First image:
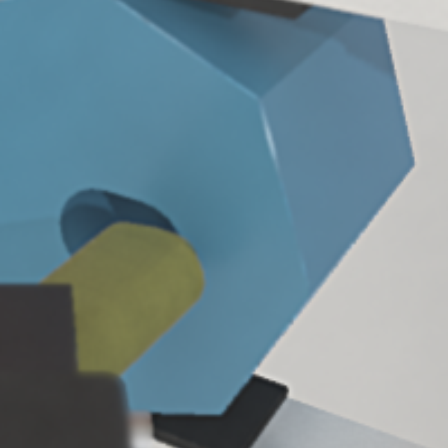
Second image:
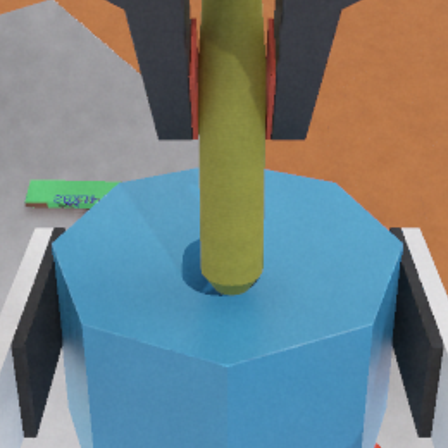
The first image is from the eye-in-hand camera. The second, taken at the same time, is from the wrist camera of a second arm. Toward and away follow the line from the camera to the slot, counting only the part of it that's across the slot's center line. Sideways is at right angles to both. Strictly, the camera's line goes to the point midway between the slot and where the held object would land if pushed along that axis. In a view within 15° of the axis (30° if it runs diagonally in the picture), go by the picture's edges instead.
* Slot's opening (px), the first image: (120, 242)
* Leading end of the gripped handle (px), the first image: (166, 252)
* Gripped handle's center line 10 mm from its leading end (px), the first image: (126, 287)
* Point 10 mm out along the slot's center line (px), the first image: (83, 276)
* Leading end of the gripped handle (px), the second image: (231, 279)
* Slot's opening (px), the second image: (220, 263)
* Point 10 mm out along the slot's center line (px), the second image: (220, 216)
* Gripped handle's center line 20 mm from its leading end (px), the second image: (231, 176)
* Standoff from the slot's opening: 0.002 m
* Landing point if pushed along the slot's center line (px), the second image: (231, 289)
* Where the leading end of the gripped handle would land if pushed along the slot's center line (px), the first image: (172, 245)
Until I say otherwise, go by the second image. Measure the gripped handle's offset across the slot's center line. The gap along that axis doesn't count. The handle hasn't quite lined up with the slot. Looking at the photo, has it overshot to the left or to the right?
It has overshot to the right.
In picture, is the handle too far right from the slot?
Yes
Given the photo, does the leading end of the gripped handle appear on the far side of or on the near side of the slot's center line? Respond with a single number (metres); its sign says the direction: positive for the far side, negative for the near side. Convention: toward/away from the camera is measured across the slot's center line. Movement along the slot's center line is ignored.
-0.008
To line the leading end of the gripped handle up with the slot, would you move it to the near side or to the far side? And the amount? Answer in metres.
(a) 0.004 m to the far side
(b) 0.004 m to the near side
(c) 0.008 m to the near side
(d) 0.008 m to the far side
d
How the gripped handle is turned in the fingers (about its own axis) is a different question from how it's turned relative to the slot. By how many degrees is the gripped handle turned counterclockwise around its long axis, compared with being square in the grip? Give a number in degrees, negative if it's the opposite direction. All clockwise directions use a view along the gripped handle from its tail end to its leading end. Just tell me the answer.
0
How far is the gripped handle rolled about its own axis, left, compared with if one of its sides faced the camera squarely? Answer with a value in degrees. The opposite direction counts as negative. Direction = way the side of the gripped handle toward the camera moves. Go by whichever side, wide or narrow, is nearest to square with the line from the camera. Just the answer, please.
0
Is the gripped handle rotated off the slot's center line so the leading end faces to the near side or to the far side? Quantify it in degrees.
3° to the near side
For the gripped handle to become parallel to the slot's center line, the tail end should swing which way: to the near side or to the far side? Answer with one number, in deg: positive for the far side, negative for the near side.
-3
